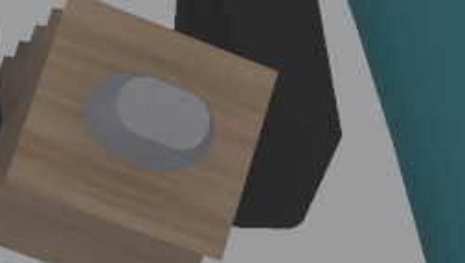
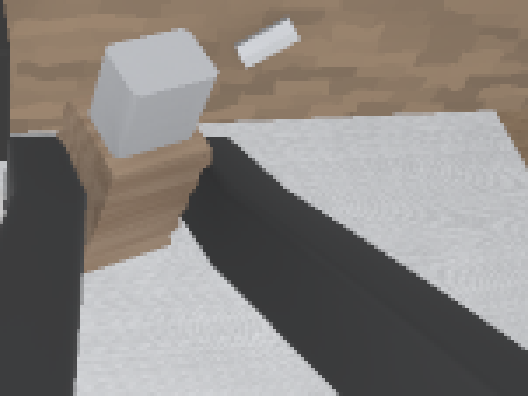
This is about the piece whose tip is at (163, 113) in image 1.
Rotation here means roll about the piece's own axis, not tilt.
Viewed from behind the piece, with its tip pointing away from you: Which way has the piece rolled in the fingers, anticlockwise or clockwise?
Anticlockwise
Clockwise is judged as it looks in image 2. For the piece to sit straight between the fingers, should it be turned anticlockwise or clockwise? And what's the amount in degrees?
Clockwise, 18°
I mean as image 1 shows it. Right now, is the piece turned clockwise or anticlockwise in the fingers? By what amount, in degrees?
Clockwise, 18°
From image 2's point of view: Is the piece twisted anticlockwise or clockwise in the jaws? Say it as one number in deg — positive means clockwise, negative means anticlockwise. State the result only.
-18
